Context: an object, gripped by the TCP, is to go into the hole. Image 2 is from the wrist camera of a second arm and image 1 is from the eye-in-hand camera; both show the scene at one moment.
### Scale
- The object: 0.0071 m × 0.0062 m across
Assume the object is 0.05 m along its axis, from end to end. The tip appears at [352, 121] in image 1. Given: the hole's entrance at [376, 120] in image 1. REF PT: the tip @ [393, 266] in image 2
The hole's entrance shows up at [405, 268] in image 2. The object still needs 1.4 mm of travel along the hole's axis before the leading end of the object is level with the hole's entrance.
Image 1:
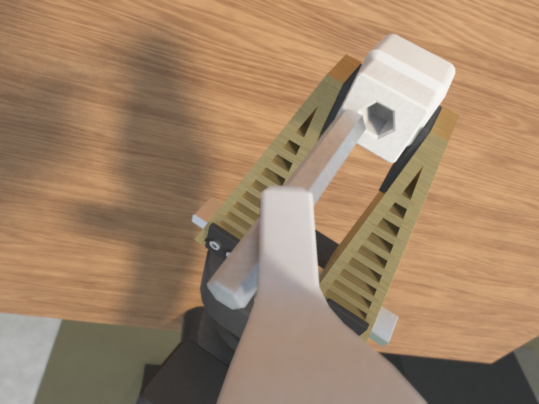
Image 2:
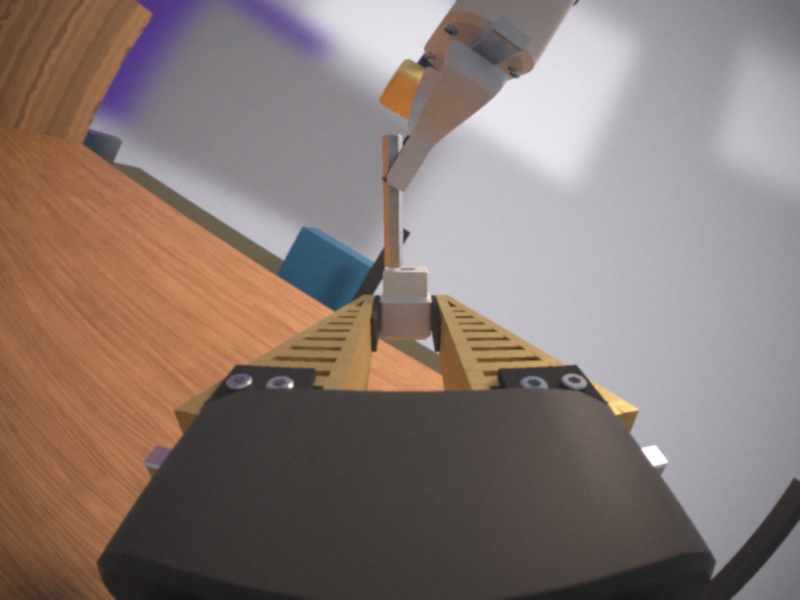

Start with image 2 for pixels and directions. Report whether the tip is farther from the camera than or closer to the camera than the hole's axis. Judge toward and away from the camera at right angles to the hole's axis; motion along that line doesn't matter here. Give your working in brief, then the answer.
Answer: Image 2: tip at [393, 266], hole at [405, 268]
Image 1: tip at [352, 121], hole at [376, 120]
Let g be the gap along the axis, d the offset away from image 2's camera, and s the offset to the right in image 2
s ≈ -4.5 mm
In image 2 it looks 1.0 mm out along the axis: 0.99 g + 0.14 d = 1.0
In image 1 it looks 2.9 mm out along the axis: 0.48 g - 0.87 d - 0.06 s = 2.9
Solving: g = 1.3 mm, d = -2.3 mm
So: Closer
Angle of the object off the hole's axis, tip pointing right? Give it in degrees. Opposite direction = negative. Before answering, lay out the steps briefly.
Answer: Tip at [393, 266]
30 mm back along its center line: [392, 188]
If it were straight, that would be at [393, 188]
The difference has a component of 0.4 px left
At about 2.7 px/mm, that's 0.4 / 2.7 = 0.1 mm
Its rear end leans asin(0.1 / 30) = 0° that way
So: 0
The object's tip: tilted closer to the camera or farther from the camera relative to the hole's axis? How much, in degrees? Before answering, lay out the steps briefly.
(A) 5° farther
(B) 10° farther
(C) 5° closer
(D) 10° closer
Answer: If it were straight, the object would be seen about 82° from end-on
It's seen about 72° from end-on
Its rear end leans 82 - 72 = 10° closer to the camera, so its tip points farther from the camera
So: B
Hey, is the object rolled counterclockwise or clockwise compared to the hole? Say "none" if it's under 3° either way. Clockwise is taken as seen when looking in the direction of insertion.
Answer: Counterclockwise
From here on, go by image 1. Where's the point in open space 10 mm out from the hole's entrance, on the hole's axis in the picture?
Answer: [362, 141]
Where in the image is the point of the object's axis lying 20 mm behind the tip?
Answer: [311, 177]
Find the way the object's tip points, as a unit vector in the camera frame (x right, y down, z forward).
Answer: [0.51, -0.66, 0.56]
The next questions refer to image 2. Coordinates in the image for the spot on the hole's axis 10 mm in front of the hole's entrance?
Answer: [405, 243]
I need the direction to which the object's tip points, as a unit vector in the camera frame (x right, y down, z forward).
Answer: [0.01, 0.92, 0.40]
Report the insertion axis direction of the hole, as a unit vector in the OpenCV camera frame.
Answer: [0.00, 0.97, 0.23]
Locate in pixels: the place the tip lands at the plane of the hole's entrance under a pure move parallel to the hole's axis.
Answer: [393, 269]
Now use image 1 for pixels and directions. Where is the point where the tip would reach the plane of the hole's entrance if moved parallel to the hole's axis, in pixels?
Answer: [354, 118]
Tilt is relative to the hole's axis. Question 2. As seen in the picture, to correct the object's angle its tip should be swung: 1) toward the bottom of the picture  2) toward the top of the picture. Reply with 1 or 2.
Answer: 1
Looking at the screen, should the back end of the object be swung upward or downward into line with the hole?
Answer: upward
